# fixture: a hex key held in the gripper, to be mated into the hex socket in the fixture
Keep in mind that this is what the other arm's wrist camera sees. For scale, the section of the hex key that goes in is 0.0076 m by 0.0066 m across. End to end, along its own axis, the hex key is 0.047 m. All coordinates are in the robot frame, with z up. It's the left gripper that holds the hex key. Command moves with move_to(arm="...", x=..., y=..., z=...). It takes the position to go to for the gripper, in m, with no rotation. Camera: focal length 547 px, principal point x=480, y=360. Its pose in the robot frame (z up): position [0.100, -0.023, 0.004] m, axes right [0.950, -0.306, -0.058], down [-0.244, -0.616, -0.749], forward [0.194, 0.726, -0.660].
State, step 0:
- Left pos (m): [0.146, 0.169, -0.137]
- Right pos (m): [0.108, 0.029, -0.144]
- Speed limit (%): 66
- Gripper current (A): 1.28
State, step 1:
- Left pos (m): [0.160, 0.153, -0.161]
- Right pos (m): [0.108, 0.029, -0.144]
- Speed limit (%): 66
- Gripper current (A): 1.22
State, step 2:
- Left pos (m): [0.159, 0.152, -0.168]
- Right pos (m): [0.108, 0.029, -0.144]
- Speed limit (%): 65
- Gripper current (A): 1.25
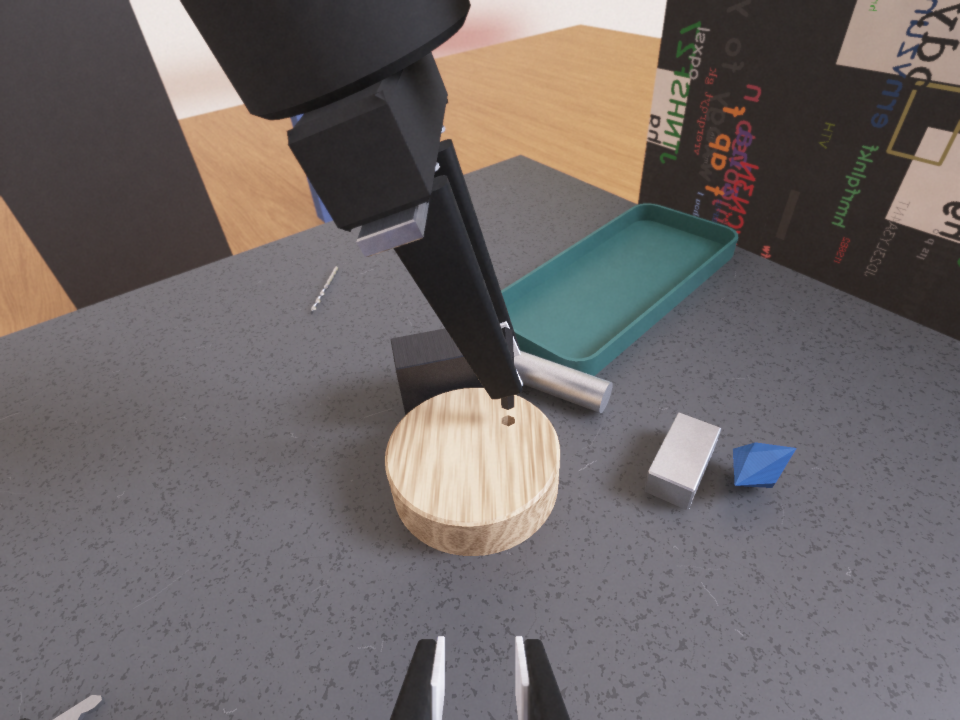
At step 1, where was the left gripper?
[0.160, 0.153, -0.161]
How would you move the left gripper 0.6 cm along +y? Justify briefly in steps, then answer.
Now at [0.159, 0.152, -0.168]
Move by [0.000, 0.006, 0.000]
x: 0.159 + 0.000 = 0.159
y: 0.152 + 0.006 = 0.158
z: -0.168 + 0.000 = -0.168
Answer: move_to(arm="left", x=0.159, y=0.158, z=-0.168)
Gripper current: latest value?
1.25 A
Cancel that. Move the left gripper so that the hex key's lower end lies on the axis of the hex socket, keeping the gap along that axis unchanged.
move_to(arm="left", x=0.159, y=0.152, z=-0.168)
